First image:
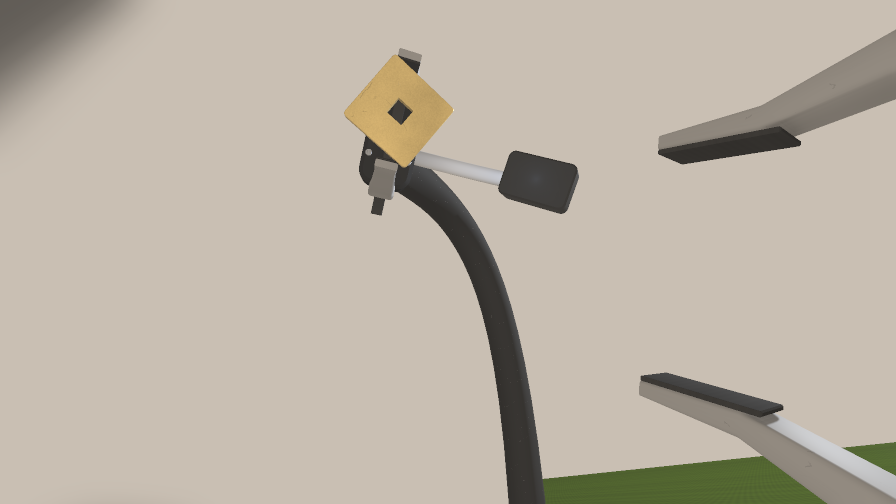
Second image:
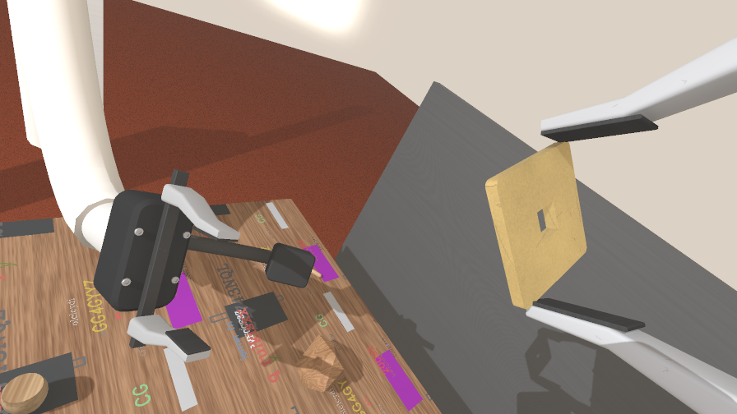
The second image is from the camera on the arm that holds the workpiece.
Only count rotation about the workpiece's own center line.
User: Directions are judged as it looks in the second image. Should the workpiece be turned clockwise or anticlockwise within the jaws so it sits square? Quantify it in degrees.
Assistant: Clockwise, 27.7°
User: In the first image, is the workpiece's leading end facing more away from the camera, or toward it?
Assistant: Toward
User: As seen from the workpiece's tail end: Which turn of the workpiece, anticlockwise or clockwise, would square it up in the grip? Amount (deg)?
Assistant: Clockwise, 27.7°
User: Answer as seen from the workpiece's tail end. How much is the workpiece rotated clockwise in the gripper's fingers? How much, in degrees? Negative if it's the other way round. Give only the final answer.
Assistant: -27.7
